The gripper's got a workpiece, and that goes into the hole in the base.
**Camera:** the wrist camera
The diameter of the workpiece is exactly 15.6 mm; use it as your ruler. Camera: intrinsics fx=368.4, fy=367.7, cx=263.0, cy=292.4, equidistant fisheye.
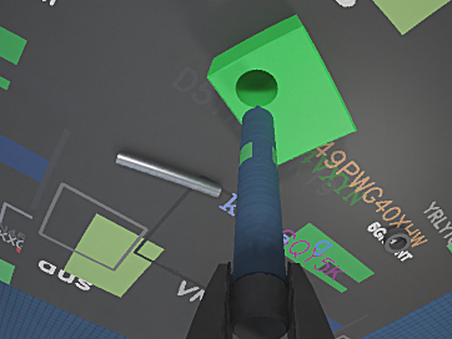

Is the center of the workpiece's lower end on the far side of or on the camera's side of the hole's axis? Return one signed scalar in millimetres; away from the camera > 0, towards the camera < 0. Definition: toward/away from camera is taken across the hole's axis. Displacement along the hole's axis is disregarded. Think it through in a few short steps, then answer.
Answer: Leading end at [257, 106], hole at [256, 88]
Gap along the axis ≈ 4.1 mm
Pushed straight in, it lands at [257, 103]
Its miss has a component of 14.7 px away from the camera
Scale that way ≈ 1.65 px/mm
Offset = 14.7 / 1.65 = 8.9 mm
Final answer: 8.9
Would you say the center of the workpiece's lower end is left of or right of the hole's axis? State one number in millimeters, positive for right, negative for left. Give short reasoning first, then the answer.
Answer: Leading end at [257, 106], hole at [256, 88]
Gap along the axis ≈ 4.1 mm
Pushed straight in, it lands at [257, 103]
Its miss has a component of 0.9 px right
Scale that way ≈ 1.88 px/mm
Offset = 0.9 / 1.88 = 0.5 mm
Final answer: 0.5
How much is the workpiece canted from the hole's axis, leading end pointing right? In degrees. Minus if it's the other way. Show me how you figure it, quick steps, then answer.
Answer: Leading end at [257, 106]
50 mm back along its center line: [258, 152]
If it were straight, that would be at [258, 152]
The difference has a component of 0.0 px left
At about 2.37 px/mm, that's 0.0 / 2.37 = 0.0 mm
Its back end leans asin(0.0 / 50) = 0° that way
Final answer: 0
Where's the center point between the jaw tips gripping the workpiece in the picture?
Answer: [259, 279]
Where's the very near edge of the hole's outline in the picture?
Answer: [256, 69]
